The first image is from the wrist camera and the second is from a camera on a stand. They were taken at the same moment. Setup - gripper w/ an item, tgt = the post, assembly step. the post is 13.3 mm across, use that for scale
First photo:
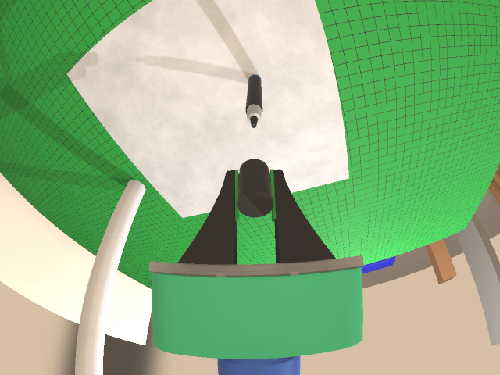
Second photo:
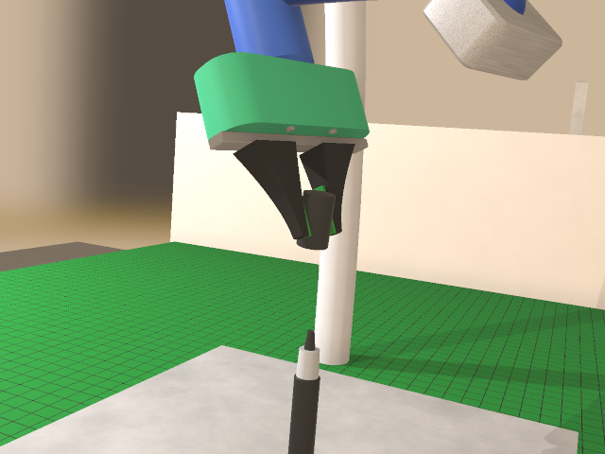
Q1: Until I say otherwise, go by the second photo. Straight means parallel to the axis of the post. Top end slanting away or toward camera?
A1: toward

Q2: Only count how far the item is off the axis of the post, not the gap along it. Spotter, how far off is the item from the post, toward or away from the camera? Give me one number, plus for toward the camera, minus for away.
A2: -2.5 mm

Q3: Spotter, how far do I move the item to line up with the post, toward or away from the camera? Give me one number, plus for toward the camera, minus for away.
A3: +2.5 mm

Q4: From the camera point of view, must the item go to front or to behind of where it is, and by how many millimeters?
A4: To front, 2.5 mm

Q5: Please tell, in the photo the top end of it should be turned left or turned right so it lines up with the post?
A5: left

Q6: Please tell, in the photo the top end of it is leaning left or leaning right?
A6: right

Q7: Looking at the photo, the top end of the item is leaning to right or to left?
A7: right

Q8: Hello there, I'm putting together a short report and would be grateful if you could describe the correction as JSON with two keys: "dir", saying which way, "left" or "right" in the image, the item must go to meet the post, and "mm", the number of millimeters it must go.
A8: {"dir": "right", "mm": 3.5}

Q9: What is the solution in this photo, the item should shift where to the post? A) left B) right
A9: B
